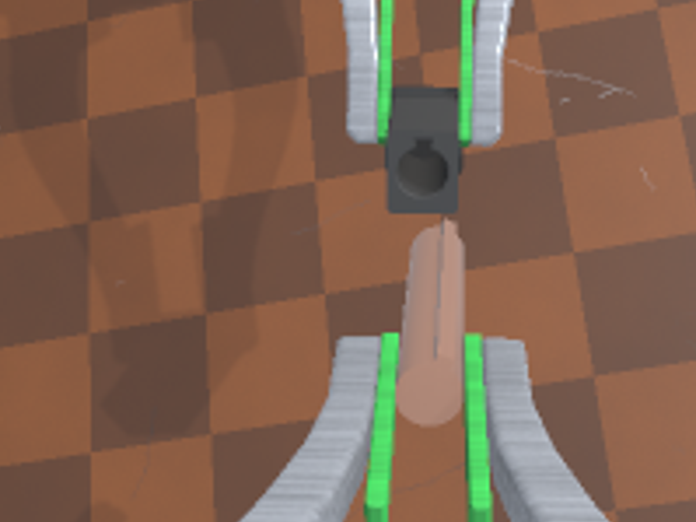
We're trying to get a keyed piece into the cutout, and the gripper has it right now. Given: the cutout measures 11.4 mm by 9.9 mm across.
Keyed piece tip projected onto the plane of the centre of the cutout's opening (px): (438, 203)
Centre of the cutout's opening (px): (422, 172)
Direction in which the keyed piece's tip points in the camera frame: [0.03, -0.38, 0.92]
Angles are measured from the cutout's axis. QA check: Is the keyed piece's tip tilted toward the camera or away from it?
The tip is tilted 2° away from the camera.
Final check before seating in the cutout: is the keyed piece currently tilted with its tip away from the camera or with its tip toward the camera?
It is tilted with its tip 2° away from the camera.
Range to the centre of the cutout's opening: 22.6 cm
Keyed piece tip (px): (437, 251)
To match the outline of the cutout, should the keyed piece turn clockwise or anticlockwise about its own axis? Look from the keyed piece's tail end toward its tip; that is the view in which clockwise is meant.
Anticlockwise
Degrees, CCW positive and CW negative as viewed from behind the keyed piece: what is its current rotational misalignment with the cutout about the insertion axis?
-21°
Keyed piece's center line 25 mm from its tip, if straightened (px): (436, 312)
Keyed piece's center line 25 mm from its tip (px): (434, 306)
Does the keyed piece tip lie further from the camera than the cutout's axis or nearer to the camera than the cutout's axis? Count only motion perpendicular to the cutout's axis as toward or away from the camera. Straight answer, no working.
Further
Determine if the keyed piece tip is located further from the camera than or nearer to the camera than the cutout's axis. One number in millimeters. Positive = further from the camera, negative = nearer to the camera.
6.3
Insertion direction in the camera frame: [0.01, -0.42, 0.91]
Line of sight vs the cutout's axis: 19 degrees
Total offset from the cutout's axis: 7.1 mm
